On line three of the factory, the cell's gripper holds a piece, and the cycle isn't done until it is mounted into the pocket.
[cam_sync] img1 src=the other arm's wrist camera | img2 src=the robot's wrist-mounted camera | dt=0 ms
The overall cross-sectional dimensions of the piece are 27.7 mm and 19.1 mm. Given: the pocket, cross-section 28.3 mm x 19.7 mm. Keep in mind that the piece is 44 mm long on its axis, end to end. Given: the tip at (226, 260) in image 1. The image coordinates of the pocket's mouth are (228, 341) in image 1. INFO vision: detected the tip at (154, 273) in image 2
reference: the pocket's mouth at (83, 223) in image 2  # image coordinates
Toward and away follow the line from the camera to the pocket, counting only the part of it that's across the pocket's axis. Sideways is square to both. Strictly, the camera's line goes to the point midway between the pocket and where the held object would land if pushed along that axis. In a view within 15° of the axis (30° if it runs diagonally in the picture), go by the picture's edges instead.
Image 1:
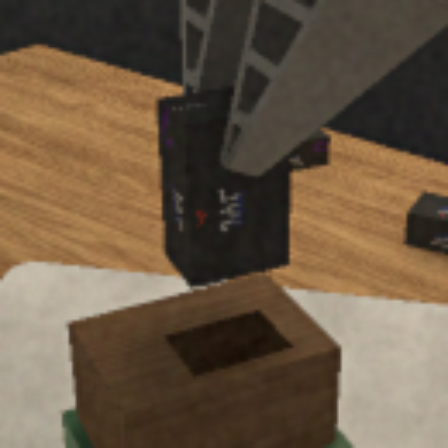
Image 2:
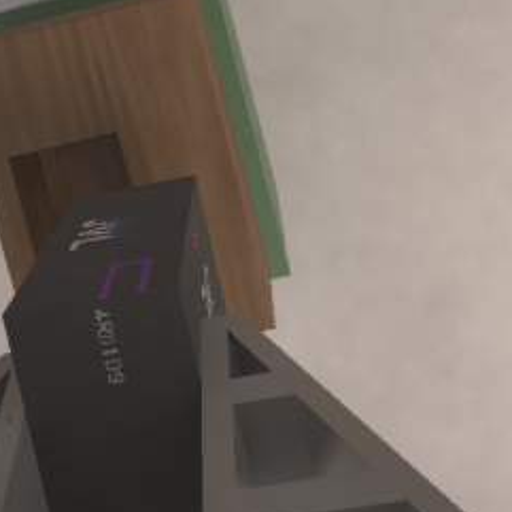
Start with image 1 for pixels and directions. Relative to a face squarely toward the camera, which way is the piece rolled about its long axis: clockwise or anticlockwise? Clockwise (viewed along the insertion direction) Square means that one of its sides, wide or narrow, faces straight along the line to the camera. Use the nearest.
anticlockwise
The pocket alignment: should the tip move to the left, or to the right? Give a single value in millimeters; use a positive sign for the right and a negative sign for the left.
0
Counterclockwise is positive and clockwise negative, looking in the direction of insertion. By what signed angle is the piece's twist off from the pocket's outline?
-2°
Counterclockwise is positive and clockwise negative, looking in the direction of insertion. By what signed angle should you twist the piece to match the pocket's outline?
+2°
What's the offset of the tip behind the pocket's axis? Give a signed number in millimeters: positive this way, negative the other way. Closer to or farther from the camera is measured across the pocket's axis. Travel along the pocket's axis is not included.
+14
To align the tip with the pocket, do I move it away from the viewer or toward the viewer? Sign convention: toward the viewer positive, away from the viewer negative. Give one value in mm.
+14
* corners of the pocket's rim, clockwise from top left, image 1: (163, 336), (259, 309), (294, 347), (193, 377)
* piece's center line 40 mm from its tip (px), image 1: (224, 119)
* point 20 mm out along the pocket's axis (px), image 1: (228, 275)
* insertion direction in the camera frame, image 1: [-0.02, 0.88, 0.48]
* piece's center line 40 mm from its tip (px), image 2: (123, 405)
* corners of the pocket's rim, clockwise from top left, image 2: (8, 157), (116, 131), (159, 289), (50, 312)
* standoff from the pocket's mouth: 16 mm
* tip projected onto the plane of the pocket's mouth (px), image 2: (163, 238)
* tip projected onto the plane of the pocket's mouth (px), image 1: (226, 312)
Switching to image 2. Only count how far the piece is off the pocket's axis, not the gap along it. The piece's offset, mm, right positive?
14 mm
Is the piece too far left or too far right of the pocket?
right
